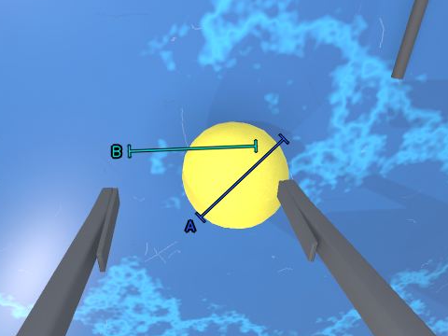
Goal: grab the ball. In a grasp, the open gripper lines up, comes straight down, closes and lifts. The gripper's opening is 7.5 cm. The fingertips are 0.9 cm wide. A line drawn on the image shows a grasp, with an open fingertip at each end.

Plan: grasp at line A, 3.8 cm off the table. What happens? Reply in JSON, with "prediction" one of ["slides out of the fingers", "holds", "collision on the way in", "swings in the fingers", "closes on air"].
{"prediction": "holds"}
